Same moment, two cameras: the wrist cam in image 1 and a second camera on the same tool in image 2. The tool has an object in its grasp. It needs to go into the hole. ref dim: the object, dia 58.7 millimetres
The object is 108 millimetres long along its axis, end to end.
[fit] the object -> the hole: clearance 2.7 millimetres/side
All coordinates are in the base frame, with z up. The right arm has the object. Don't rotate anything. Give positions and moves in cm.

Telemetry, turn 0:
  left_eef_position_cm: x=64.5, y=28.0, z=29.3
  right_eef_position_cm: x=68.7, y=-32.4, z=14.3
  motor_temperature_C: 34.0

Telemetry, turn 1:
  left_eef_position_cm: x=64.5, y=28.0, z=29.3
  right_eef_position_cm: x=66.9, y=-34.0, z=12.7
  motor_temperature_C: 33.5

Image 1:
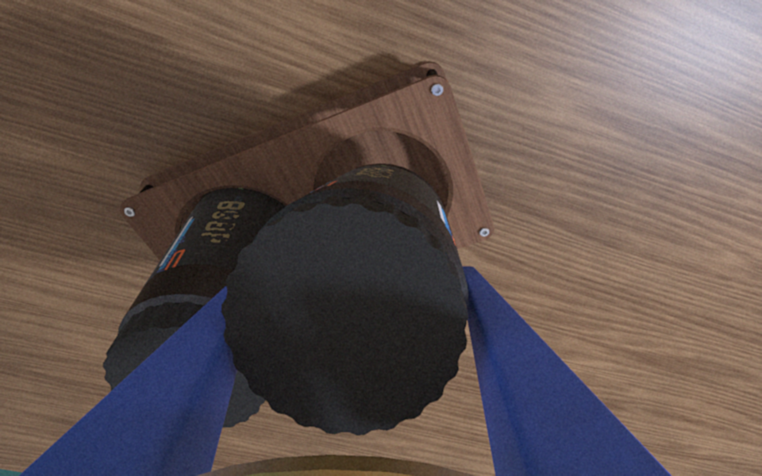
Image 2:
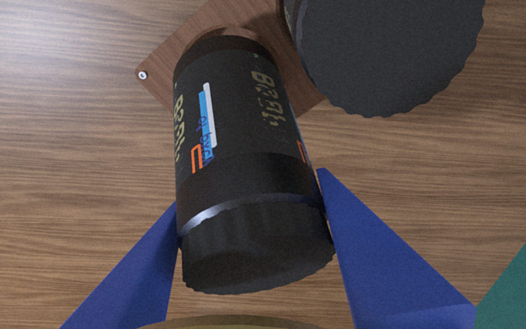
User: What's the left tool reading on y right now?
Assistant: 28.0

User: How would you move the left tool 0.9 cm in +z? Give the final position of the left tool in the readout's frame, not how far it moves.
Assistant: x=64.5, y=28.0, z=30.2

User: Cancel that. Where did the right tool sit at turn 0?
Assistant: x=68.7, y=-32.4, z=14.3
